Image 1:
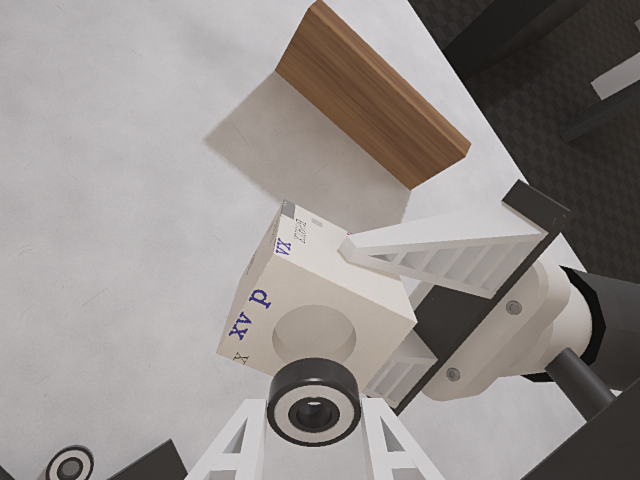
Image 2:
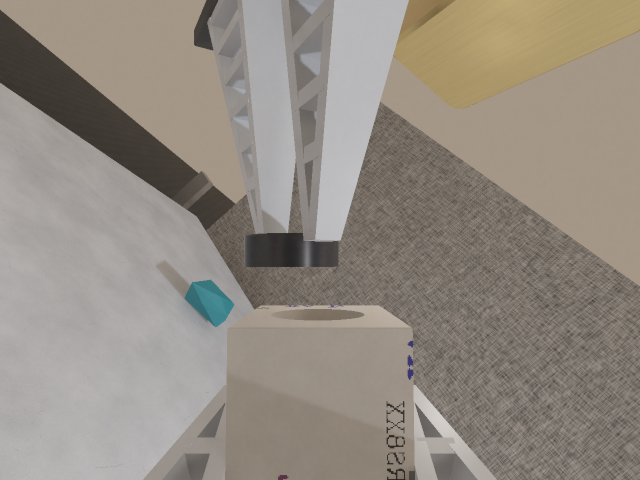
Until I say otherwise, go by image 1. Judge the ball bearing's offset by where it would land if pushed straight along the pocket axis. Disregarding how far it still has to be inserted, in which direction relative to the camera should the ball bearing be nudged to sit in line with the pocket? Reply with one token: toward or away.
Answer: toward
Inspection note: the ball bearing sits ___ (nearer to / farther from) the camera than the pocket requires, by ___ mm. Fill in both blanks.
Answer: Farther from, 6 mm
